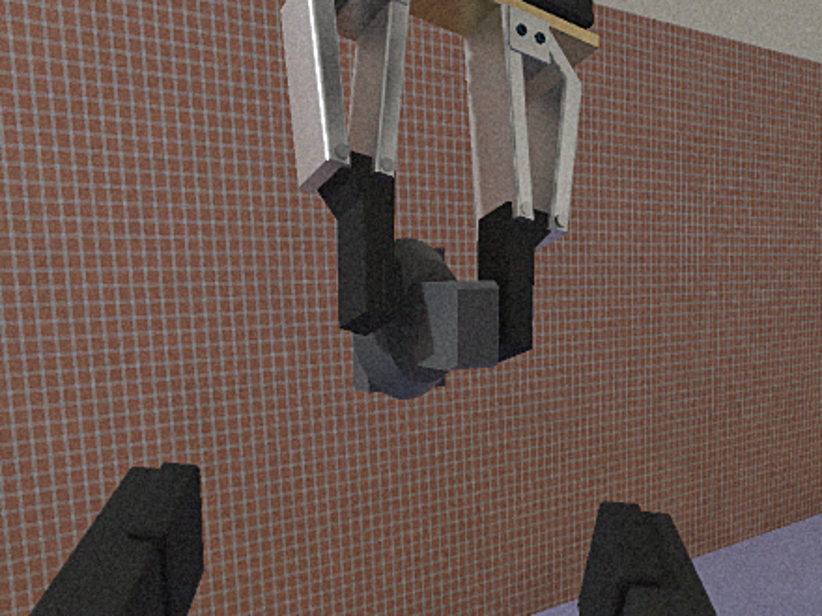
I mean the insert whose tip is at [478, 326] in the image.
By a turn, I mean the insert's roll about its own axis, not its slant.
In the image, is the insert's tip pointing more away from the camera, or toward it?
toward
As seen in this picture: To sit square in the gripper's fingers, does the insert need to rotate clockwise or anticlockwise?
clockwise
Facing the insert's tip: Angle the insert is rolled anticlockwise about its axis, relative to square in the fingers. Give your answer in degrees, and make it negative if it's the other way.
14
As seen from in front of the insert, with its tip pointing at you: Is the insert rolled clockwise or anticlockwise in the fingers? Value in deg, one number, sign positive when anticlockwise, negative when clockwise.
14
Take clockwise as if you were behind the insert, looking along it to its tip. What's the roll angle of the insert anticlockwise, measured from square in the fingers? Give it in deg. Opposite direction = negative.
-14
